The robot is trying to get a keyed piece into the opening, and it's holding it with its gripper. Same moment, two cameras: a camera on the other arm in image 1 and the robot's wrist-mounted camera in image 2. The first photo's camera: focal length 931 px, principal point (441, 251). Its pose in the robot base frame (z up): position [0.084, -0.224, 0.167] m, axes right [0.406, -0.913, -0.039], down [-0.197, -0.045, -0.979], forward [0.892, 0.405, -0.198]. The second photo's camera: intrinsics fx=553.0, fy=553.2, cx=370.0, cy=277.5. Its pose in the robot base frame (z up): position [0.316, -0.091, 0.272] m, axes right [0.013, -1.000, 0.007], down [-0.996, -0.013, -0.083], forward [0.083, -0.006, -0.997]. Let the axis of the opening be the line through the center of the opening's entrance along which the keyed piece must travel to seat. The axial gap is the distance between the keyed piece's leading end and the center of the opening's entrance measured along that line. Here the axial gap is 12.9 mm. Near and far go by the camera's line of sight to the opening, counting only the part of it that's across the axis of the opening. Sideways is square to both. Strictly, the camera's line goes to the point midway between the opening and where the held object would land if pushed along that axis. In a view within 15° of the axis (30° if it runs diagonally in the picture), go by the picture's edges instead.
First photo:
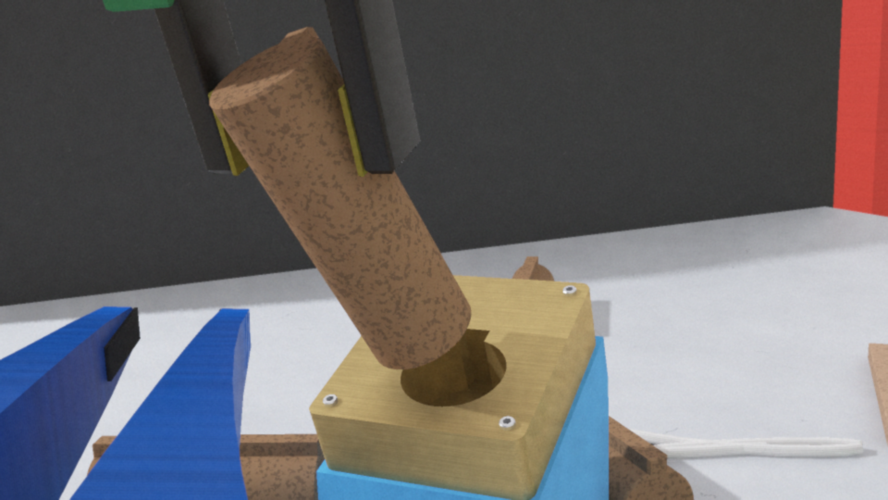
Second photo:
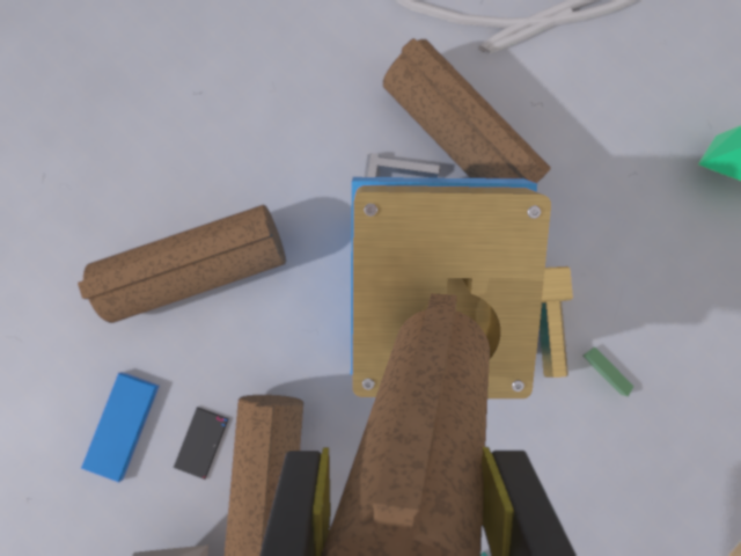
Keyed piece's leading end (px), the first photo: (423, 332)

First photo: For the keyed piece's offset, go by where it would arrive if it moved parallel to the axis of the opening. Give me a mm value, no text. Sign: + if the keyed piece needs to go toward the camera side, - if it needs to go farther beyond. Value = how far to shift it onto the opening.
3.3

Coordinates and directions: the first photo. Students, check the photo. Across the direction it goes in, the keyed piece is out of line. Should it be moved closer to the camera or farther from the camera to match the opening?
Closer
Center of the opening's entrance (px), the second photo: (456, 334)

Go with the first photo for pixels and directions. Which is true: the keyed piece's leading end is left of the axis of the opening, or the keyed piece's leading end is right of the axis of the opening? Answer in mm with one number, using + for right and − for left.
-5.7

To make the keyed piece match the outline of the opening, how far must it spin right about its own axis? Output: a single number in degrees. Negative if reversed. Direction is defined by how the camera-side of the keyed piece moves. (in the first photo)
-1.0

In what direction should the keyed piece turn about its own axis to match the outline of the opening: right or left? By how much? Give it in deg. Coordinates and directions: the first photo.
Left, 1.0 deg
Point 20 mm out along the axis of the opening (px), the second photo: (466, 358)
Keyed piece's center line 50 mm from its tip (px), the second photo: (421, 456)
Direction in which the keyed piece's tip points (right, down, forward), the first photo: [0.42, 0.75, 0.51]

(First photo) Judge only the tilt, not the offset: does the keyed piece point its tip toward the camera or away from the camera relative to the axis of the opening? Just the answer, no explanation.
Away

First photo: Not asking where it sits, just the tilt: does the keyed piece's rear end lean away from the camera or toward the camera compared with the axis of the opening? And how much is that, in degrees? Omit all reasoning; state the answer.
Toward, 1.5 deg
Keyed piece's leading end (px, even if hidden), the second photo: (442, 348)
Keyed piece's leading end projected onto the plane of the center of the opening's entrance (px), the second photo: (437, 334)

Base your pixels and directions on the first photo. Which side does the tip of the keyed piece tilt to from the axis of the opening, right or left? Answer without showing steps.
Right

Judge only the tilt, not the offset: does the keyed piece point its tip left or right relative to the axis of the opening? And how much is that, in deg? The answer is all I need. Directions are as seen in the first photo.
Right, 15.1 deg
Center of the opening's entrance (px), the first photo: (453, 371)
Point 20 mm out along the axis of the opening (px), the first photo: (440, 312)
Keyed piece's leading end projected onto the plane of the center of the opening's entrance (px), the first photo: (431, 368)
